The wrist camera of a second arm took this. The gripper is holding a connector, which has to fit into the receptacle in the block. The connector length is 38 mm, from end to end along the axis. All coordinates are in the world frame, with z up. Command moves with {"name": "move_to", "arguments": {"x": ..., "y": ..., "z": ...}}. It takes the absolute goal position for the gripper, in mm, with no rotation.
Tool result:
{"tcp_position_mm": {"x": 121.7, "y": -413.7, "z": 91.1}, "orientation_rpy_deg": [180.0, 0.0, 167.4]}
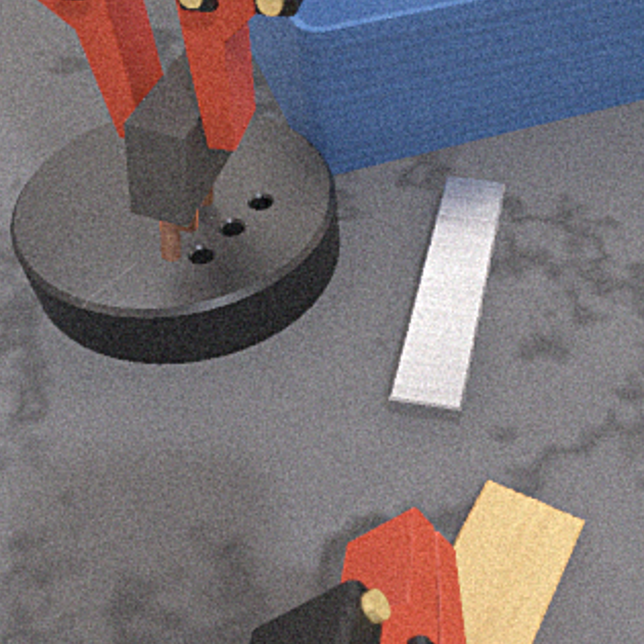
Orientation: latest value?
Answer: [180.0, 0.0, 167.4]

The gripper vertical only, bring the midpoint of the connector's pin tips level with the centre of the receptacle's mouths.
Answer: {"name": "move_to", "arguments": {"x": 121.7, "y": -413.7, "z": 87.9}}
